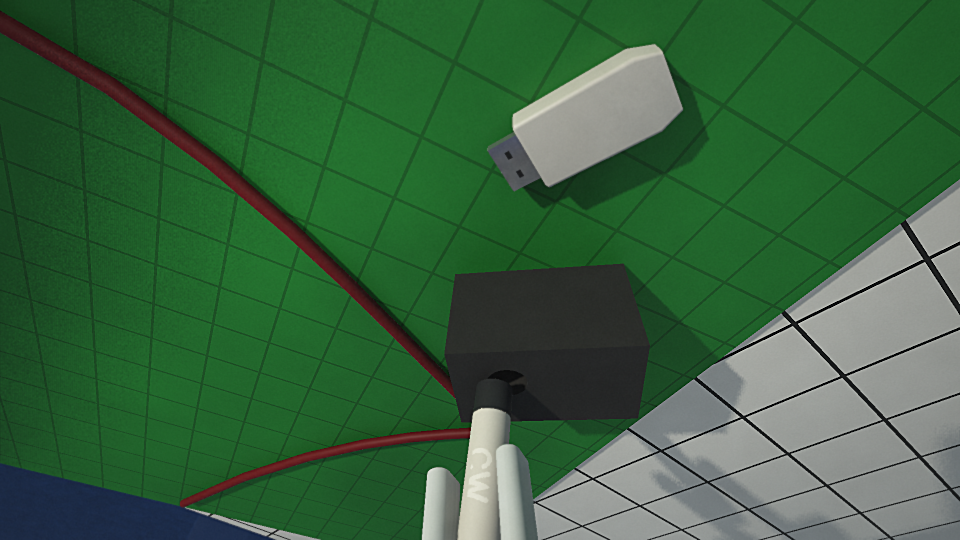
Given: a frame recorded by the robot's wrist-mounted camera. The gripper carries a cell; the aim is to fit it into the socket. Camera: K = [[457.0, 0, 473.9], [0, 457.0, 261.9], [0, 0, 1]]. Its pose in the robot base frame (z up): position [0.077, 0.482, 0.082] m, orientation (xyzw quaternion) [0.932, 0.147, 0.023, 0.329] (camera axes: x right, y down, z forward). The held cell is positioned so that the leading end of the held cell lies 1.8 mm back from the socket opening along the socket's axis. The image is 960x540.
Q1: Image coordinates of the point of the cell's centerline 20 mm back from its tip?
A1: x=487, y=456
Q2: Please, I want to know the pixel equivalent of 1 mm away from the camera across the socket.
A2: 2.1
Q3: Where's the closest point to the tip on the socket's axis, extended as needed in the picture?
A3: x=507, y=388
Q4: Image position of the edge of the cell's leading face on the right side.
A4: x=512, y=388
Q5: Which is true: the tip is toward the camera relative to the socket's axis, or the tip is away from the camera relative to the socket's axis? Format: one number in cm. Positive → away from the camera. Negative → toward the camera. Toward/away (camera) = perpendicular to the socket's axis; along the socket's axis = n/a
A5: -0.04
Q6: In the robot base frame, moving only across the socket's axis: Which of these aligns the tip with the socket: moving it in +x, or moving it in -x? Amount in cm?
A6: 0.36 cm +x
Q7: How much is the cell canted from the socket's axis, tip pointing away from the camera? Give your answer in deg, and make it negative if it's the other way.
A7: -7
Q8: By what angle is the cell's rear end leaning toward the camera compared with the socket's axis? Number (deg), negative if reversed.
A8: -7
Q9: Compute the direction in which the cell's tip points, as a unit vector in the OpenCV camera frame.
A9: [0.12, -0.72, 0.69]
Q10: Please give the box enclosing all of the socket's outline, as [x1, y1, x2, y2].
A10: [486, 370, 527, 395]
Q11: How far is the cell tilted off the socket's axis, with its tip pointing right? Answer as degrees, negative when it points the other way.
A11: 4
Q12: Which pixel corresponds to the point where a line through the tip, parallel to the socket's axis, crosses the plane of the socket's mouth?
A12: x=494, y=381
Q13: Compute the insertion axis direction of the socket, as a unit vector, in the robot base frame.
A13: [0.00, 0.00, -1.00]
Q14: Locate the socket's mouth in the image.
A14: x=507, y=383
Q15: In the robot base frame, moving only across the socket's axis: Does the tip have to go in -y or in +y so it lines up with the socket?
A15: +y
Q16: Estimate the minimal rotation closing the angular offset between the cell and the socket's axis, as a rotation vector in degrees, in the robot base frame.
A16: [-8, 1, 0]
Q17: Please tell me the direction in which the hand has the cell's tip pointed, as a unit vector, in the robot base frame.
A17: [0.03, 0.15, -0.99]
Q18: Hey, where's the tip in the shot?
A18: x=494, y=387
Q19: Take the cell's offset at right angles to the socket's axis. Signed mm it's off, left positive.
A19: 3.6 mm
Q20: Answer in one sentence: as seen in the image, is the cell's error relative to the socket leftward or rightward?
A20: Its error is leftward.
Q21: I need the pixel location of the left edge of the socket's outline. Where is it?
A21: x=486, y=382
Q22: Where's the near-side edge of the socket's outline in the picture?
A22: x=507, y=370
